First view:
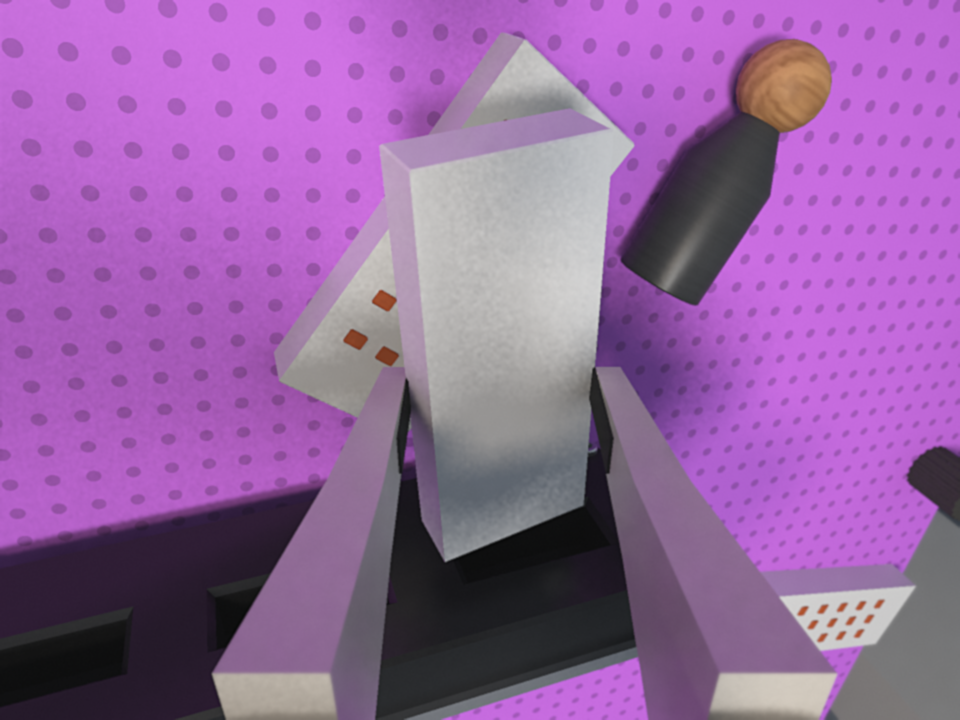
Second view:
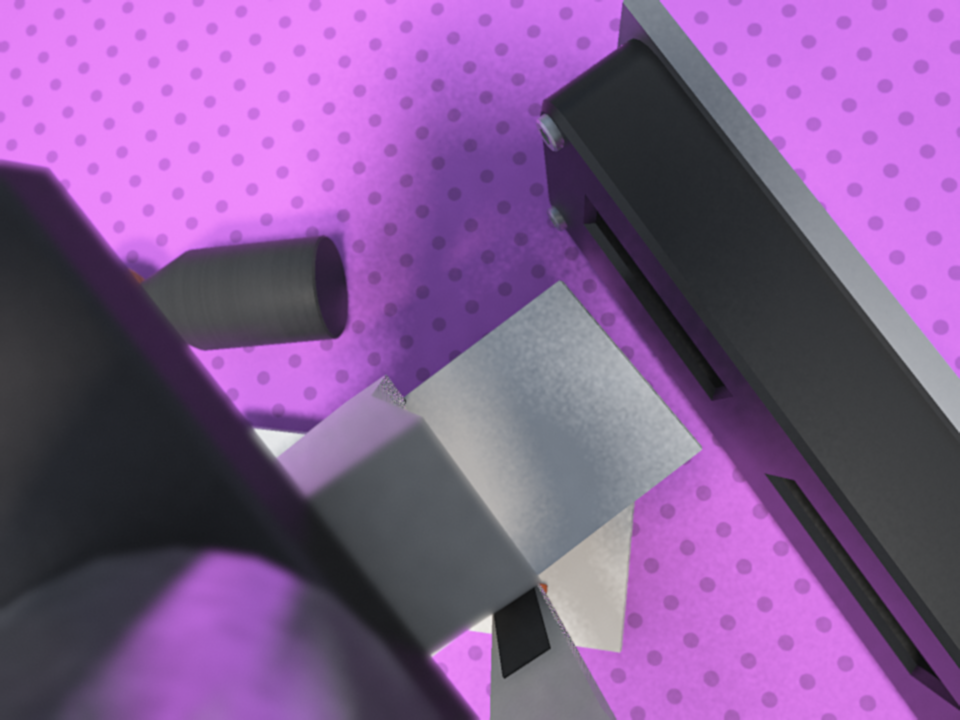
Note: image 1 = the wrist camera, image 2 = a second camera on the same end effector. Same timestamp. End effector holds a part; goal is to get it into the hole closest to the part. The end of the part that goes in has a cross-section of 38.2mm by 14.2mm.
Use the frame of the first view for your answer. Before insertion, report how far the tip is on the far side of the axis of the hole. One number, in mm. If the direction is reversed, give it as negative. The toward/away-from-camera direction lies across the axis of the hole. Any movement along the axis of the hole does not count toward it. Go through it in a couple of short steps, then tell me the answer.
The first view: tip at (503, 513), hole at (530, 537)
The second view: tip at (627, 369), hole at (651, 302)
Let g be the gap along the axis, d the offset away from the first view's camera, and s the offset to the right in the first view
s ≈ -7.1 mm
In the first view it looks 5.4 mm out along the axis: 0.71 g + 0.71 d + 0.02 s = 5.4
In the second view it looks 10.3 mm out along the axis: 0.98 g + 0.18 d - 0.06 s = 10.3
Solving: g = 10.6 mm, d = -2.8 mm
Answer: -2.8
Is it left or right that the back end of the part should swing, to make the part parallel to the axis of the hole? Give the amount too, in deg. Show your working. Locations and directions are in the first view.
Tip at (503, 513)
50 mm back along its center line: (500, 352)
If it were straight, that would be at (507, 340)
The difference has a component of 5.4 px left
At about 4.7 px/mm, that's 5.4 / 4.7 = 1.1 mm
Its back end leans asin(1.1 / 50) = 1° that way, so its tip points right
Answer: Right, 1°
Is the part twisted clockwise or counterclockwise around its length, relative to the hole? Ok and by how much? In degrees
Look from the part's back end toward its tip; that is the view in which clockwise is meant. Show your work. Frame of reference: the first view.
Across its tip, its midline runs from (434, 540) to (567, 488)
Matched to the hole, that would run from (431, 534) to (571, 494)
So it's rolled about 7° counterclockwise
Answer: Counterclockwise, 7°
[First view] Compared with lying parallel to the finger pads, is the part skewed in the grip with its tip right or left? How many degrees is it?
Right, 2°
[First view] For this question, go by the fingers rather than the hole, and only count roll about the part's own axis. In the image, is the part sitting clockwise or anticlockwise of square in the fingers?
anticlockwise
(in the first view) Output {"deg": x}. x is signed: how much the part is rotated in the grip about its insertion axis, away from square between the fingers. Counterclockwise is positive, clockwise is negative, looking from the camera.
{"deg": 26}
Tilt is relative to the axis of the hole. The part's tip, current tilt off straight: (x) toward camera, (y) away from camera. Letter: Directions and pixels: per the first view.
y
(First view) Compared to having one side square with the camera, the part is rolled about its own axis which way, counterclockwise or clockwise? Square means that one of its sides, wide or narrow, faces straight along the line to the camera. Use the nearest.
Counterclockwise
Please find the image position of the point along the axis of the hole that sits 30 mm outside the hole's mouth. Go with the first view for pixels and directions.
(534, 446)
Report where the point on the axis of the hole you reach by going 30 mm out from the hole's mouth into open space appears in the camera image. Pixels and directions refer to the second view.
(515, 394)
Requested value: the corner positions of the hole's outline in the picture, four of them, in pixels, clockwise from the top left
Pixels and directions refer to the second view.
(590, 204), (725, 388), (708, 393), (588, 228)
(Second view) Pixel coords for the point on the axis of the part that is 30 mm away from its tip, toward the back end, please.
(496, 468)
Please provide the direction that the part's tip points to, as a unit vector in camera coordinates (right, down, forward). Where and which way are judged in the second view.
[0.80, -0.60, 0.03]
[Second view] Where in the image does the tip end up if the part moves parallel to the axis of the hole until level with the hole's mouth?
(675, 336)
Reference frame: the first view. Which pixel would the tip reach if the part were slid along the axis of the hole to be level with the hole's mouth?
(502, 544)
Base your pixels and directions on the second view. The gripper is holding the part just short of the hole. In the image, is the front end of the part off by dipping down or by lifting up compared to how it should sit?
up
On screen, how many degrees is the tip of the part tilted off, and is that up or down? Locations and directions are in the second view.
3°, up
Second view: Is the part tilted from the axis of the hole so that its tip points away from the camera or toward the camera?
Away
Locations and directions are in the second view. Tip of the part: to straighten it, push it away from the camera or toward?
Toward
